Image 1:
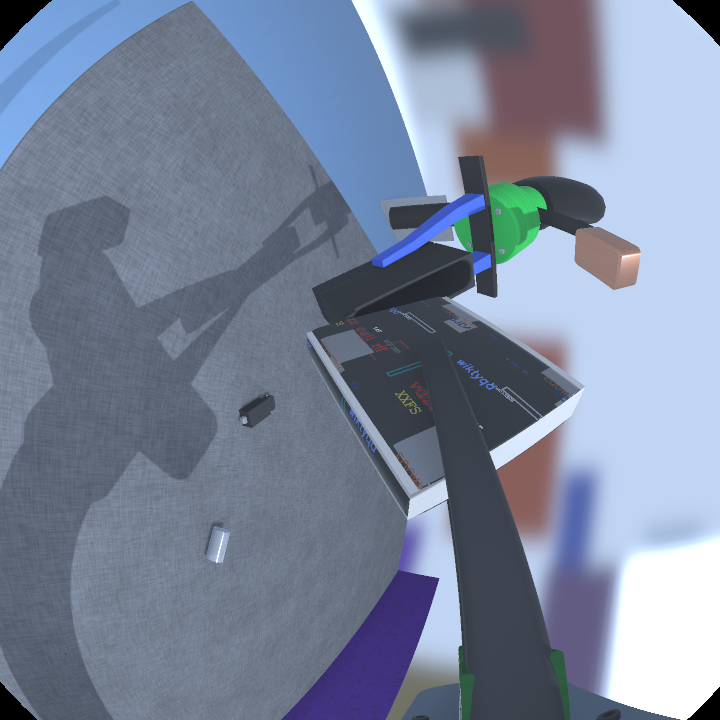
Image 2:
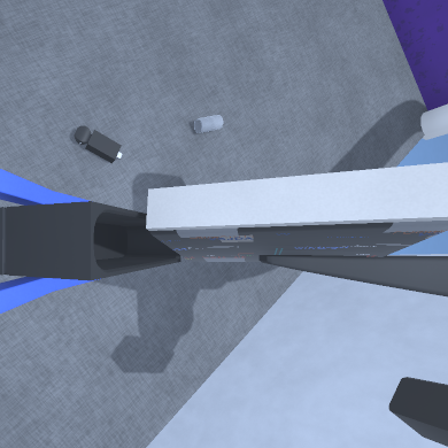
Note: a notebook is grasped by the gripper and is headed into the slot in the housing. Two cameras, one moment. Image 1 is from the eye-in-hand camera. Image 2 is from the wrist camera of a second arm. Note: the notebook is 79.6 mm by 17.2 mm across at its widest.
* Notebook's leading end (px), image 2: (175, 234)
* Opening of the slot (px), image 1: (419, 297)
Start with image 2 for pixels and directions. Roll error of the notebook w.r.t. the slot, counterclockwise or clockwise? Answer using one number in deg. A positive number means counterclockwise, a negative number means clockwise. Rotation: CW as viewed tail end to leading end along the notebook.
-12.3
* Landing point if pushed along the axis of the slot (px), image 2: (170, 234)
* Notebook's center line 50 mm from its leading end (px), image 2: (286, 230)
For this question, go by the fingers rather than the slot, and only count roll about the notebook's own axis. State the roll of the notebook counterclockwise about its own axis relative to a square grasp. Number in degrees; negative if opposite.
-12.3
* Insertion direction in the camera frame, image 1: [-0.45, -0.47, 0.76]
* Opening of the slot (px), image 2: (150, 241)
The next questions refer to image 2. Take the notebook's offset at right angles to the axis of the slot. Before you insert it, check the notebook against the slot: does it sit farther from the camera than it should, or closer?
Farther
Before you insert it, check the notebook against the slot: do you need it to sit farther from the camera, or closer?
Closer
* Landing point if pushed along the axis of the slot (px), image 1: (380, 323)
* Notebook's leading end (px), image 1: (383, 325)
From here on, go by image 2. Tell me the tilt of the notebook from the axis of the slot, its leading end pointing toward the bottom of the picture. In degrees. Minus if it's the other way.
1.2
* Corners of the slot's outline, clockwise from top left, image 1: (349, 316), (469, 257), (472, 284), (359, 345)
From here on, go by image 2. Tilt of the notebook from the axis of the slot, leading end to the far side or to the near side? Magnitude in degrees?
Near side, 3.2°
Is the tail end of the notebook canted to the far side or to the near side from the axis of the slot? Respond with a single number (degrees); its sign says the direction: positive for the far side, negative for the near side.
3.2
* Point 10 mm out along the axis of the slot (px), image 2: (173, 241)
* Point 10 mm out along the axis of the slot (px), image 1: (430, 303)
